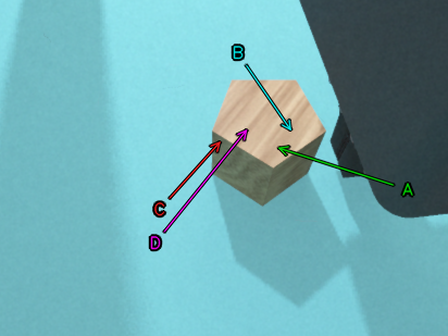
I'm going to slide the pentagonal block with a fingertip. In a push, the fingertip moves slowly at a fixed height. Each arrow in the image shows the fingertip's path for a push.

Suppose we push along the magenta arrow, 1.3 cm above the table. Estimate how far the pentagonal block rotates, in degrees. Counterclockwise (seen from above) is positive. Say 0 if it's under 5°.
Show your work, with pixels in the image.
The push goes from (164, 231) to (246, 130).
In the image, it goes mostly up.
The center of mass is at (262, 139). Projected to the push's height, it's at (261, 144).
The push's line passes left of the center of mass.
Pushing up, left of the center of mass, turns it clockwise.
Answer: -48
